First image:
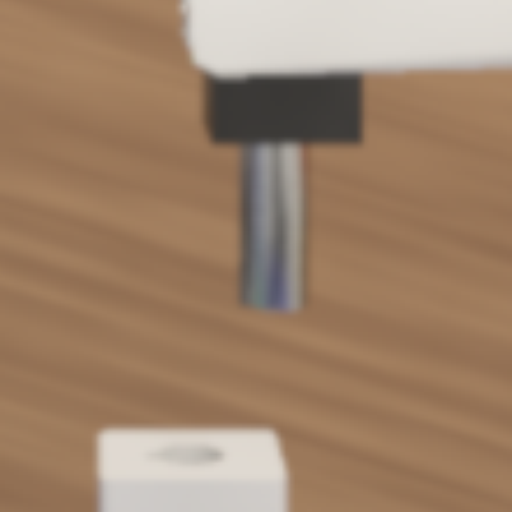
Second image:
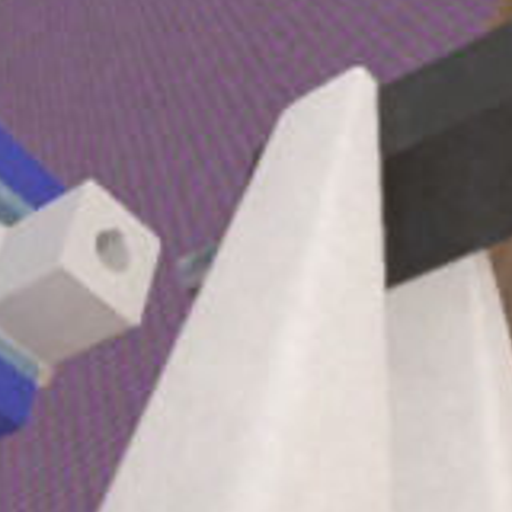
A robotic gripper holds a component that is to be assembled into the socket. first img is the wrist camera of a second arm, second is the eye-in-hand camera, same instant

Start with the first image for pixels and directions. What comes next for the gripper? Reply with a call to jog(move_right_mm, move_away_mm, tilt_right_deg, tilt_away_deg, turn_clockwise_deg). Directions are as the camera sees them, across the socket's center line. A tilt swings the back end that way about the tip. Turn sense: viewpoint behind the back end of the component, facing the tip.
jog(-5.7, -3.1, 0, -2, 0)

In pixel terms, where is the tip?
(278, 305)

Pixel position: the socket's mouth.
(190, 454)

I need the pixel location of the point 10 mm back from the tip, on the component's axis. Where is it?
(279, 155)

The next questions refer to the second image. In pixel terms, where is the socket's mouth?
(112, 251)

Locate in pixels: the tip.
(191, 278)

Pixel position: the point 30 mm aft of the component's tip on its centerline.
(476, 146)

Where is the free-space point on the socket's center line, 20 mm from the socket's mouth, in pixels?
(269, 166)

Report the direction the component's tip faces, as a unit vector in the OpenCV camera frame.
[-0.81, 0.43, 0.39]

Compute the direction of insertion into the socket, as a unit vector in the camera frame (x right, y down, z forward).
[-0.79, 0.46, 0.41]

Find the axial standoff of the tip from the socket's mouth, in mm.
9.3 mm

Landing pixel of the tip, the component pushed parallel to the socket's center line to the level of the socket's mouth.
(120, 314)

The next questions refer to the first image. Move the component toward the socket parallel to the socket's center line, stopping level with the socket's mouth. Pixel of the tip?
(276, 441)

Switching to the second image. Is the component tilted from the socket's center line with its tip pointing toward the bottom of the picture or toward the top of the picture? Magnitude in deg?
Up, 2 deg
